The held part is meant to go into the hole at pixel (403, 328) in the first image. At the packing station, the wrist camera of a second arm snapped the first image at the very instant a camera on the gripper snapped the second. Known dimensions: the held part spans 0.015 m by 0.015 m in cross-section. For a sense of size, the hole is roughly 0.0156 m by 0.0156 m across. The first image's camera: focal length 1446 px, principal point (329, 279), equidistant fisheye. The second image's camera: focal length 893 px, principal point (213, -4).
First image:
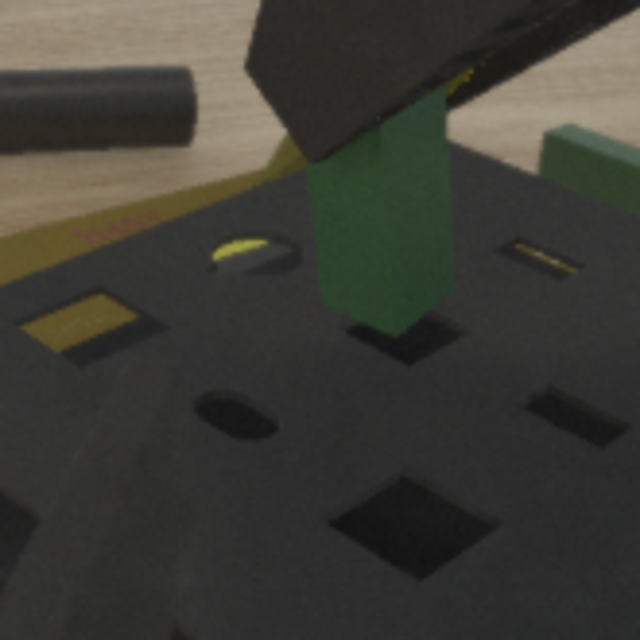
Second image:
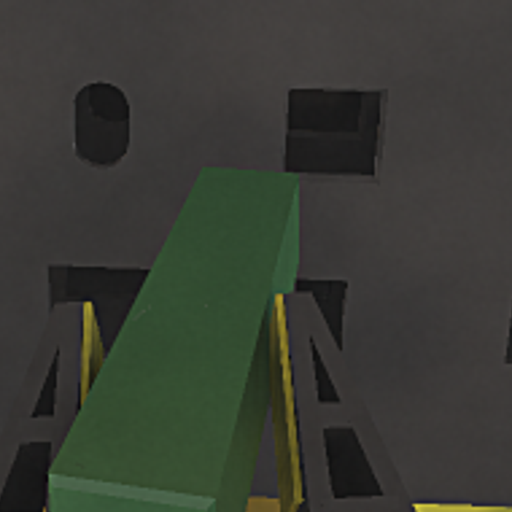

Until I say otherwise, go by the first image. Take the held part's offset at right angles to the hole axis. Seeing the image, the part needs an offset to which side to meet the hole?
The right
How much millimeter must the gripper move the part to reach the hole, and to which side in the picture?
3 mm to the right
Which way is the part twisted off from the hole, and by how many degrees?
Counterclockwise, 3°
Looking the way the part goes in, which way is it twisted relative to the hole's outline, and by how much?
Counterclockwise, 3°
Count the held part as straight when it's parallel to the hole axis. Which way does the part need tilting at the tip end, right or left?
Left
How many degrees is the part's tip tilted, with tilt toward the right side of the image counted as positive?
7°
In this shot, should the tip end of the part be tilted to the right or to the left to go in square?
It should be tilted to the left.
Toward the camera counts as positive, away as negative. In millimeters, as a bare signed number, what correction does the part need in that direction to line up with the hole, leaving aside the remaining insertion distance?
-15
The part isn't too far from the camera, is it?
No, it isn't.
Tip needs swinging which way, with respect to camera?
Toward the camera.
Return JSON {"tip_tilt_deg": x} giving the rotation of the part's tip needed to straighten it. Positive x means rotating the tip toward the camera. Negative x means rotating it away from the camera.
{"tip_tilt_deg": 9}
